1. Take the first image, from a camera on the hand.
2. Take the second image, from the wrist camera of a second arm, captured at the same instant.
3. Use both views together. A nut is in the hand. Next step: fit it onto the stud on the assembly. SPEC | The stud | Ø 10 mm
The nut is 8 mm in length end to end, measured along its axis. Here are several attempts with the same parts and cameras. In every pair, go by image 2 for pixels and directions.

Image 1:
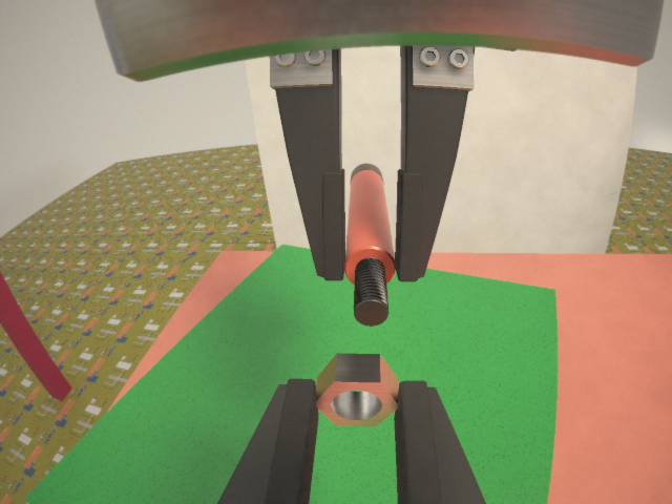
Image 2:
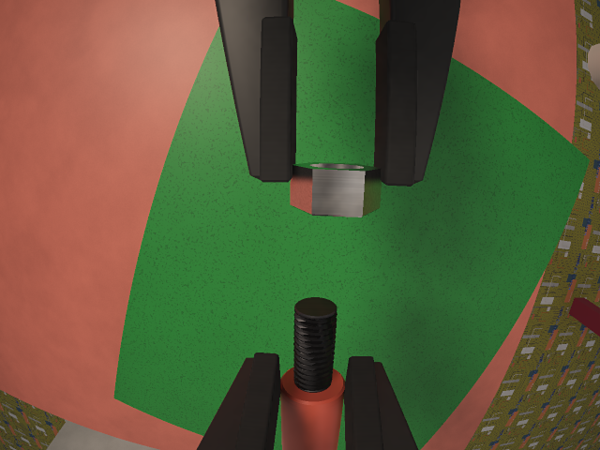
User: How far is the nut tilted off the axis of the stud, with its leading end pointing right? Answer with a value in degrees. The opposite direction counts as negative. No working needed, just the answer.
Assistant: -1
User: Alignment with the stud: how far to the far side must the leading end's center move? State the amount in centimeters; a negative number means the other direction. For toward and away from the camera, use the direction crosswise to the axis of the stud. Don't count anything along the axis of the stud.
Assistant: 0.0
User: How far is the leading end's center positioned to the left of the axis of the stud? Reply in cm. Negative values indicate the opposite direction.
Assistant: -0.3
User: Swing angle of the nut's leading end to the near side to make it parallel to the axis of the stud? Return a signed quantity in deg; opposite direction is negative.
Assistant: 1
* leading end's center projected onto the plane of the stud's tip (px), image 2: [330, 305]
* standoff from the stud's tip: 2.2 cm

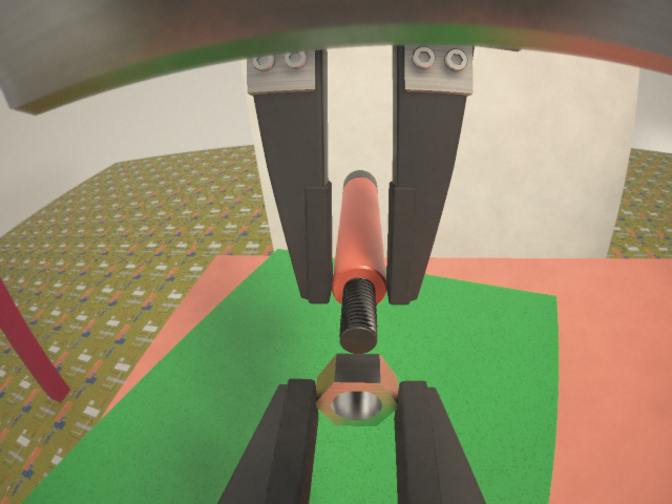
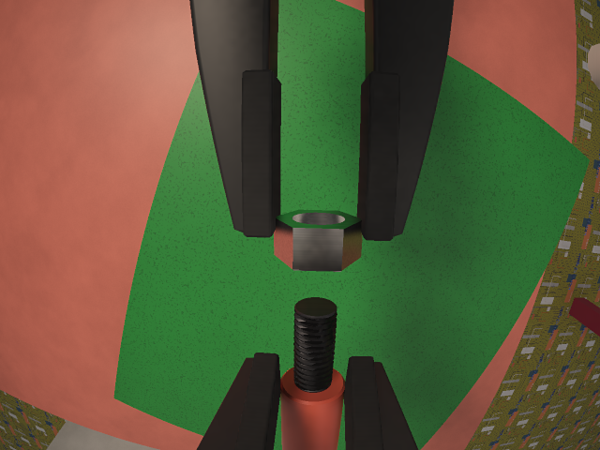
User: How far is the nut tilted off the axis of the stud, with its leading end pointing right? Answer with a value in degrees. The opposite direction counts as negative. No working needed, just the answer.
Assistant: 0
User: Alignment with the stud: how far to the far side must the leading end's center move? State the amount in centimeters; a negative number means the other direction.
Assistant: 0.0
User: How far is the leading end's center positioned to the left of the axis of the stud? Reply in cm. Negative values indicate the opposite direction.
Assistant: 0.0
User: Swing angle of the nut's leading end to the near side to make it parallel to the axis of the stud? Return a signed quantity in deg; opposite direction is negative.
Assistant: 0
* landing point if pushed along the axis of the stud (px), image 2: [315, 306]
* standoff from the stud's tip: 1.2 cm

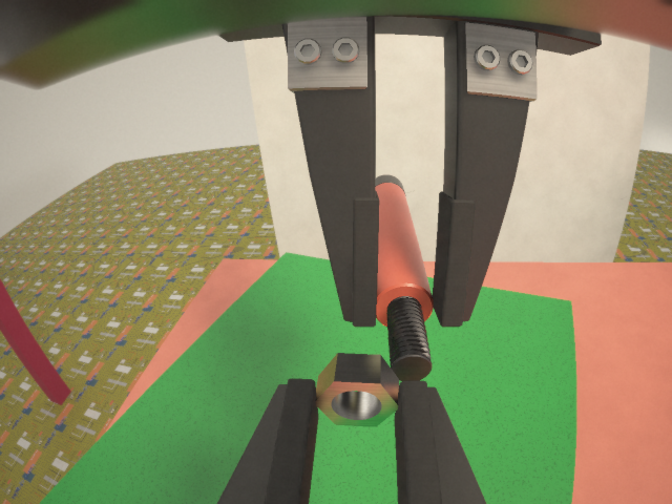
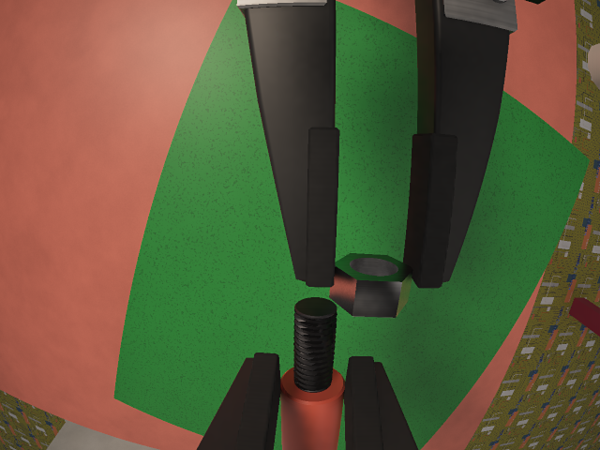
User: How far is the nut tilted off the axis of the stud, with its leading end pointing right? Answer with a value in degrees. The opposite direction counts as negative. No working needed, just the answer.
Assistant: -2
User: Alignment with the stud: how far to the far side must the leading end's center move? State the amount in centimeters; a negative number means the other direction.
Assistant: -0.2
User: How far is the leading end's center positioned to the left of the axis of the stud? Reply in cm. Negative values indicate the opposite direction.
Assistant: -1.2
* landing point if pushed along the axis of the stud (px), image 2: [368, 304]
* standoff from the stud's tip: 0.1 cm

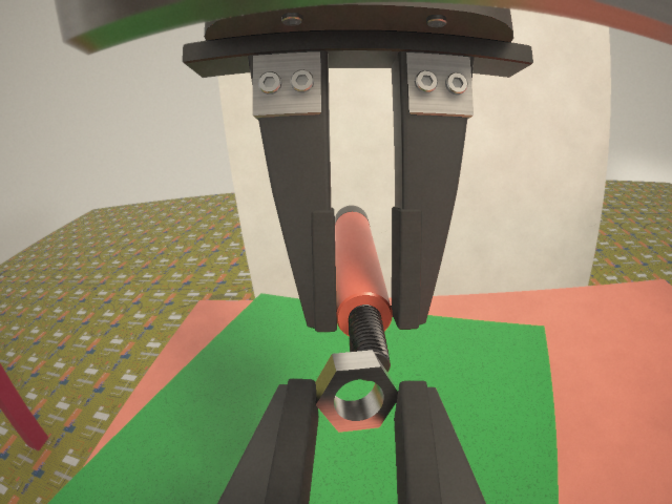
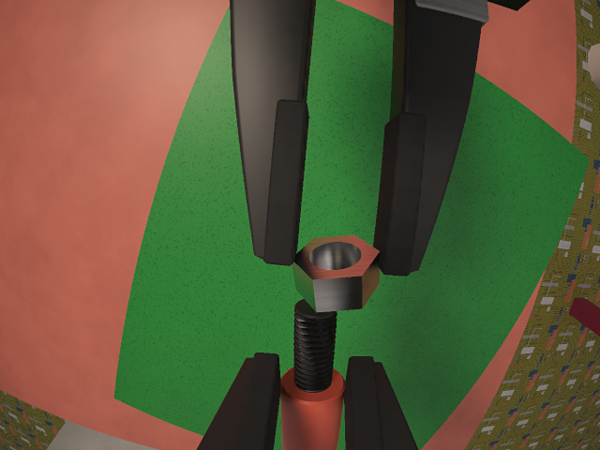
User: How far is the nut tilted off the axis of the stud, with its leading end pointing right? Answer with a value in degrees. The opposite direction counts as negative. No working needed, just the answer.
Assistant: 6
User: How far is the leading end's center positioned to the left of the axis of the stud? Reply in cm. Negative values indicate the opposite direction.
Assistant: -0.5
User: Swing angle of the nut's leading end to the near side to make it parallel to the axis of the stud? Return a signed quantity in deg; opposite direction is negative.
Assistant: 13
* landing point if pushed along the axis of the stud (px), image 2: [336, 306]
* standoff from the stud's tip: 0.5 cm
